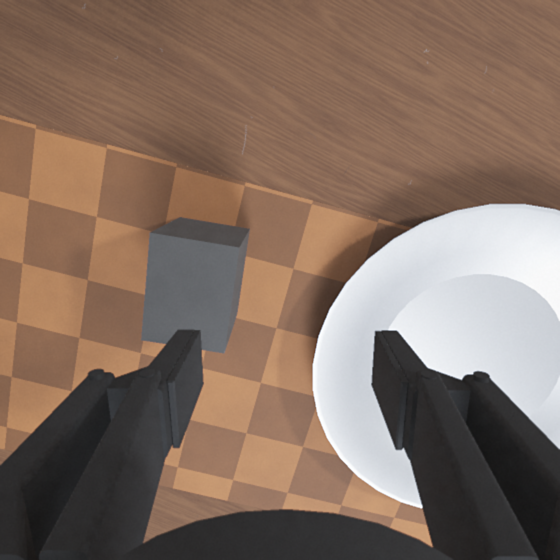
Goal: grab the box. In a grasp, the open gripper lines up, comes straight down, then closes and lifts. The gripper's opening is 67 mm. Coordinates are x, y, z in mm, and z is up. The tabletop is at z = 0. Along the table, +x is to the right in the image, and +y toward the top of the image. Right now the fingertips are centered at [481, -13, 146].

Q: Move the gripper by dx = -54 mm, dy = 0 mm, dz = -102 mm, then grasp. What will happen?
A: It's held firmly, and lifts cleanly.
